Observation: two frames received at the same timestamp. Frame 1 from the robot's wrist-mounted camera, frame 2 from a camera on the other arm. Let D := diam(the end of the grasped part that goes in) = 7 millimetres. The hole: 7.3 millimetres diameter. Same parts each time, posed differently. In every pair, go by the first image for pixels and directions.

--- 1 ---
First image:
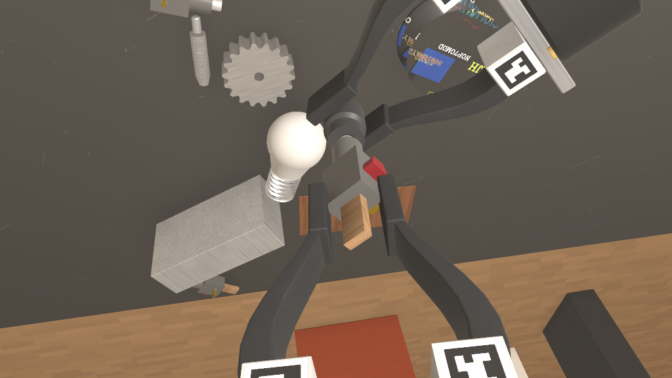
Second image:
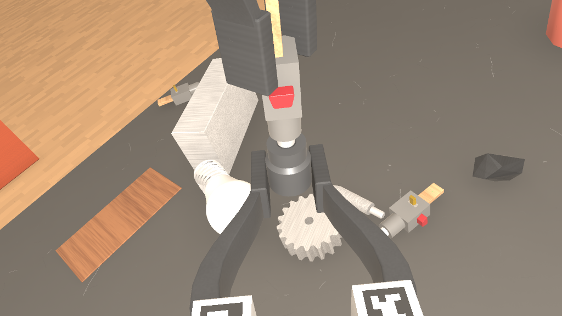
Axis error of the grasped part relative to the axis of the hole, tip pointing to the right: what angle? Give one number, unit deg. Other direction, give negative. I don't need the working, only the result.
0

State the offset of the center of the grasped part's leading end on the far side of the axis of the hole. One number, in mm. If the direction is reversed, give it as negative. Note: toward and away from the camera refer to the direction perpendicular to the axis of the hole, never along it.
0.0

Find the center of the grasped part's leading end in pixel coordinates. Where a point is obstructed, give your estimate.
(346, 141)

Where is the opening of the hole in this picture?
(346, 141)

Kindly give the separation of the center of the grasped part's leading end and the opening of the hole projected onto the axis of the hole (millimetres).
0.2

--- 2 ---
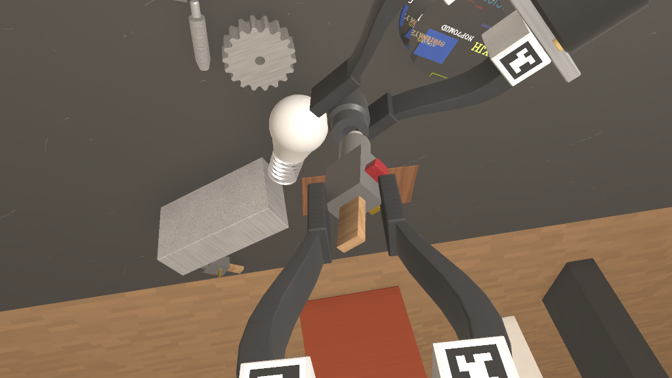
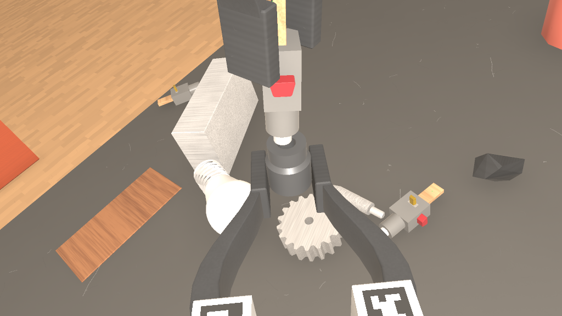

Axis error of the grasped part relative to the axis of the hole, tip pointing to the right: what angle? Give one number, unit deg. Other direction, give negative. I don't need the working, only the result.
6

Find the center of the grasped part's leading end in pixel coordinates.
(355, 137)

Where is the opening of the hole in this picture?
(350, 133)

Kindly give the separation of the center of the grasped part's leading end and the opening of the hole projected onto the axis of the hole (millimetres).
2.7

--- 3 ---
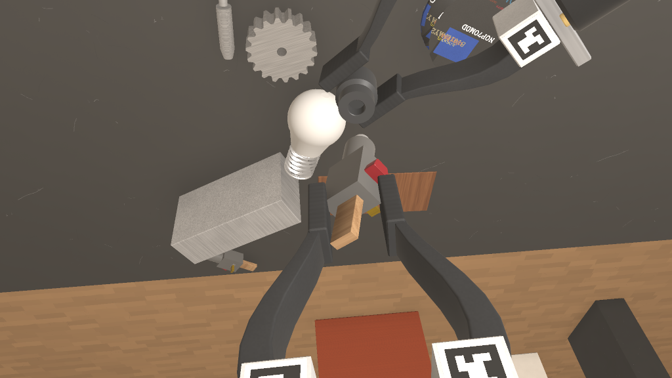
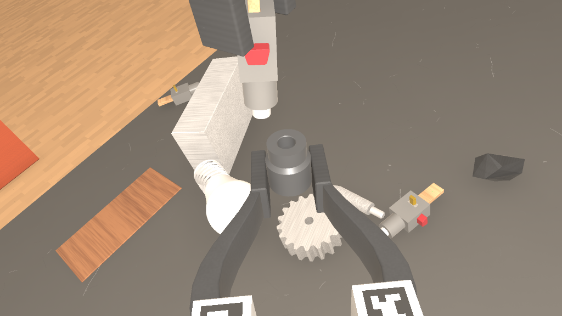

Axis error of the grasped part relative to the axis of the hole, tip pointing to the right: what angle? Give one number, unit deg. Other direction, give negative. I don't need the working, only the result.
6

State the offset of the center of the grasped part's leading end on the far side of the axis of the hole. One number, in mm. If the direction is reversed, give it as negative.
9.1

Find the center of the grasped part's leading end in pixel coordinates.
(361, 140)

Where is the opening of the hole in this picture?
(356, 107)

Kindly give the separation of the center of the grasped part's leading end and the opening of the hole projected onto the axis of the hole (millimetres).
11.6

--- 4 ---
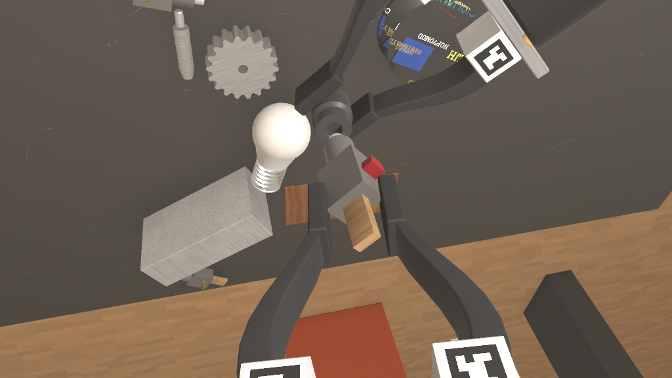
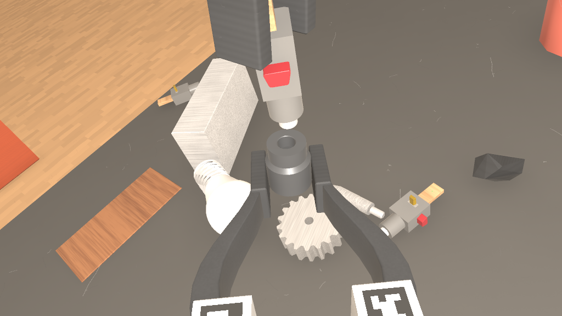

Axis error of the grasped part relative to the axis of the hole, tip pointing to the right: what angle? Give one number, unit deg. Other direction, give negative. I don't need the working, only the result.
-4

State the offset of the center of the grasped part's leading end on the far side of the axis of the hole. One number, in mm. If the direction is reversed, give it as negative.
-1.9

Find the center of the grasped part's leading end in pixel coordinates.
(336, 139)

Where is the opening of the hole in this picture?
(334, 129)

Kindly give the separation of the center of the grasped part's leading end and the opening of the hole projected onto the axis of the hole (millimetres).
10.7

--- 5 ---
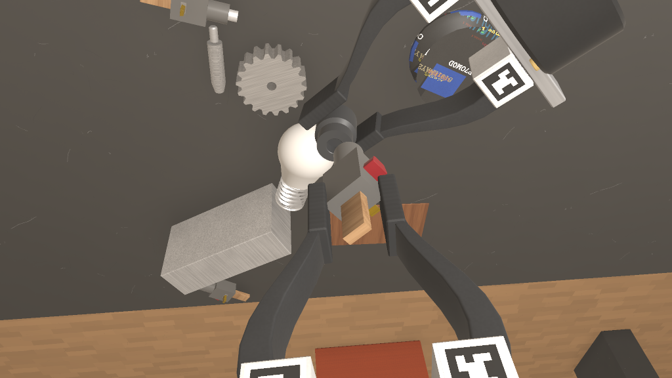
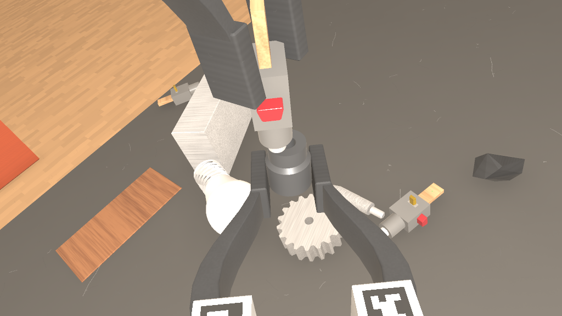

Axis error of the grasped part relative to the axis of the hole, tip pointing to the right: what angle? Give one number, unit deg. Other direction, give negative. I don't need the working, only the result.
-4

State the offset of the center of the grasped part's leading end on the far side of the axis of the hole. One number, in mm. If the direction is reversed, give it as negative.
-0.6

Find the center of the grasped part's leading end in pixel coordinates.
(347, 148)

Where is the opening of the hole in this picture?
(334, 146)

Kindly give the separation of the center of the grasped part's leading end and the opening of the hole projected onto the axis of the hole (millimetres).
2.4
